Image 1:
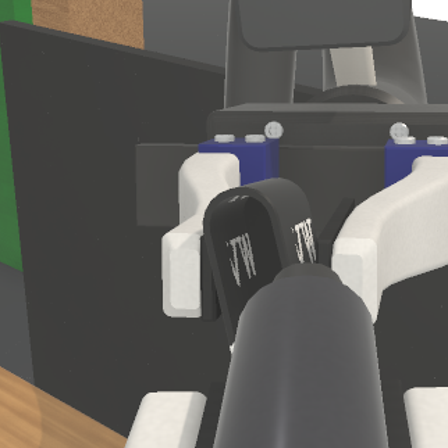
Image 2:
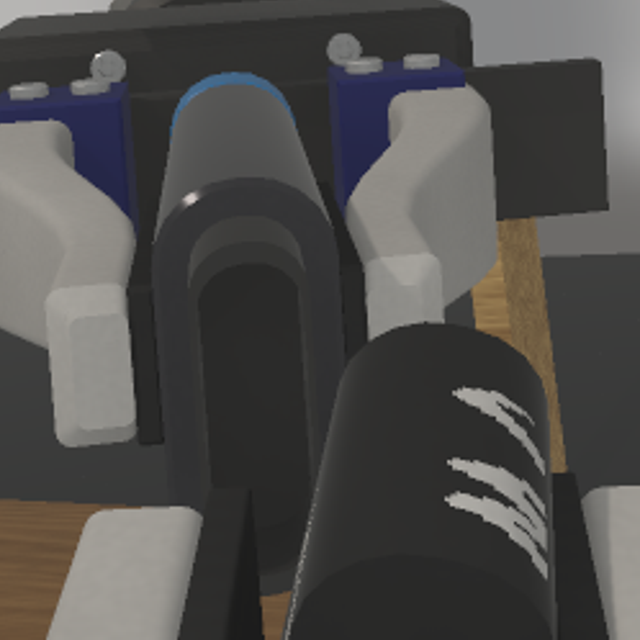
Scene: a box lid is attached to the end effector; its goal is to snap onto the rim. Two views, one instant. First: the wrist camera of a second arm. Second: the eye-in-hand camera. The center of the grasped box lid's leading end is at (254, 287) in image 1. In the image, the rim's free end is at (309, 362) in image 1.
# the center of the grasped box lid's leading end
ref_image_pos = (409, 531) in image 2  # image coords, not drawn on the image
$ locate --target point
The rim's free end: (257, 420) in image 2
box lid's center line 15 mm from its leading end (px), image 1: (282, 268)
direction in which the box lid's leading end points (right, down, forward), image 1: [-0.22, -0.01, -0.98]
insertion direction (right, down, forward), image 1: [0.01, 0.25, -0.97]
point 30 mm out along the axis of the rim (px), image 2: (275, 627)
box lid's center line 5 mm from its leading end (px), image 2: (403, 592)
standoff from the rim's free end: 2.0 cm
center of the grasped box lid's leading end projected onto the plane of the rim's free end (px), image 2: (371, 411)
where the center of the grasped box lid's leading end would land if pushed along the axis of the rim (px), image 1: (240, 365)
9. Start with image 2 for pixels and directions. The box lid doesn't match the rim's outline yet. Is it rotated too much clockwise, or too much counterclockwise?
It's rotated too much clockwise.
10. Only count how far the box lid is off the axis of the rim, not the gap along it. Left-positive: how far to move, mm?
8 mm
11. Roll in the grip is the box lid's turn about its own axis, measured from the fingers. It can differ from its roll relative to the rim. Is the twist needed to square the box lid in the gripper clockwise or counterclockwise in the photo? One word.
counterclockwise
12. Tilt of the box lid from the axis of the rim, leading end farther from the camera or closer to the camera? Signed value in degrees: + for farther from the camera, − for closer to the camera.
-14
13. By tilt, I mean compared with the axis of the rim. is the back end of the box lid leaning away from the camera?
yes
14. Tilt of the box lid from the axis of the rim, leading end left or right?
right
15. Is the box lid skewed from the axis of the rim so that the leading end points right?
yes
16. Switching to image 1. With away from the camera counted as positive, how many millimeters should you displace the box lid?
-1 mm
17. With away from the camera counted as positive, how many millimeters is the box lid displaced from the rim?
1 mm
